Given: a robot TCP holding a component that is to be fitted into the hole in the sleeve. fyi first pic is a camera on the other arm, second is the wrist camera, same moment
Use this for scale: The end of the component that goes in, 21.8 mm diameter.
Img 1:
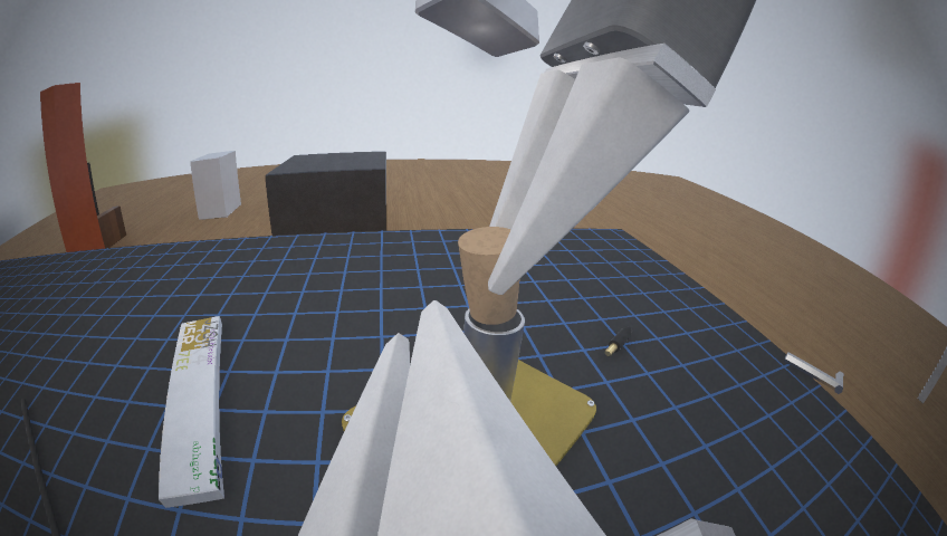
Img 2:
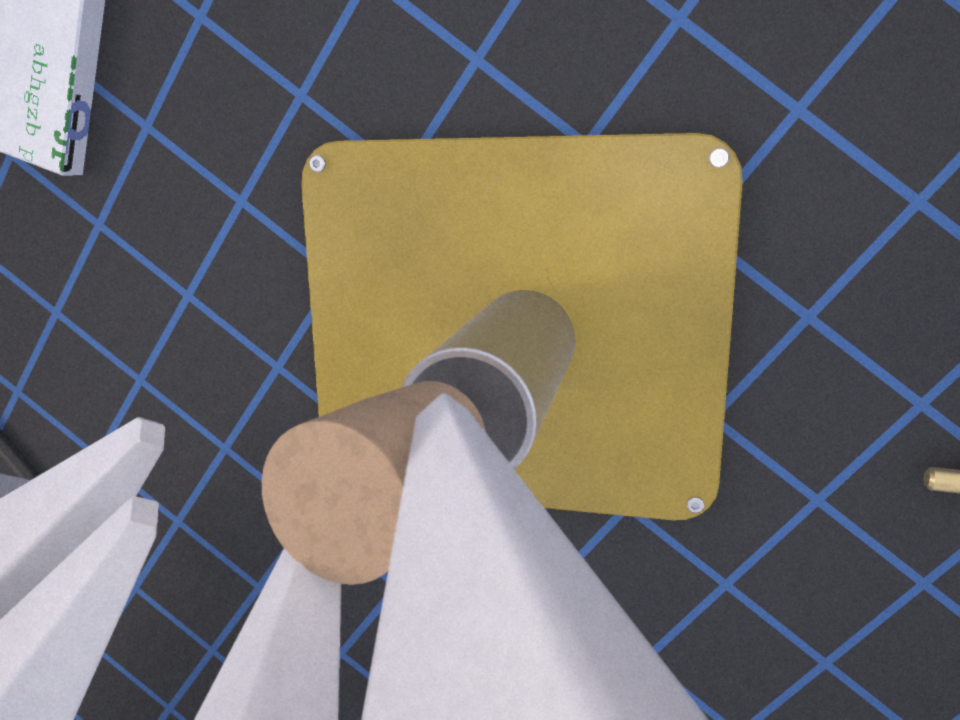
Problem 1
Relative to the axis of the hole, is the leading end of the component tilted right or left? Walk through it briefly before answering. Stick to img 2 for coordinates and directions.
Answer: Leading end at (435,434)
30 mm back along its center line: (339,499)
If it were straight, that would be at (370,513)
The difference has a component of 31.2 px left
At about 6.94 px/mm, that's 31.2 / 6.94 = 4.5 mm
Its rear end leans asin(4.5 / 30) = 9° that way, so its leading end points right
So: right
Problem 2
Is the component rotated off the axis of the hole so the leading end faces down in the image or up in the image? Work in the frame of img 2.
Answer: down
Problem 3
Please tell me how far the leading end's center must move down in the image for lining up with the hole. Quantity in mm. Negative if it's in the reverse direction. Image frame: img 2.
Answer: -1.4
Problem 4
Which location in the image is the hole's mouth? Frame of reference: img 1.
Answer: (495,316)
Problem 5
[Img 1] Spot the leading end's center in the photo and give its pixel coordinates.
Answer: (493,309)
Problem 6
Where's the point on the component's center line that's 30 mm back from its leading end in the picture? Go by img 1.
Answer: (489,244)
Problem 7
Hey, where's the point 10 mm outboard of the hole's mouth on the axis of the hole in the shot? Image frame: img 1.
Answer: (497,296)
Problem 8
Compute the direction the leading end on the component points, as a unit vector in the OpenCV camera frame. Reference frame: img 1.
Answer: [0.08, 0.86, 0.51]
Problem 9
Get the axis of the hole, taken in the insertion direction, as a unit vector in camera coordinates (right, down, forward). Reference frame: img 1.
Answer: [-0.06, 0.90, 0.44]
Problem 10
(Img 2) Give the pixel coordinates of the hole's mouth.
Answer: (464,418)
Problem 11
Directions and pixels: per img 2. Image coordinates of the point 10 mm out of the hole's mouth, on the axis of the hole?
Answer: (449,438)
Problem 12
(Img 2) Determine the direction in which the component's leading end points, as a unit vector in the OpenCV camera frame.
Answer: [0.38, -0.20, 0.90]
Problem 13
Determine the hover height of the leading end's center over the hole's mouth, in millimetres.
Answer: 5.7 mm
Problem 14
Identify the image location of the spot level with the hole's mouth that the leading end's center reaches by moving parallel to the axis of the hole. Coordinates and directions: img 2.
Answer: (444,423)
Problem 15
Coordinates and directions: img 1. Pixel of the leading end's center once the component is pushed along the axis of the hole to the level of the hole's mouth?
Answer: (492,321)
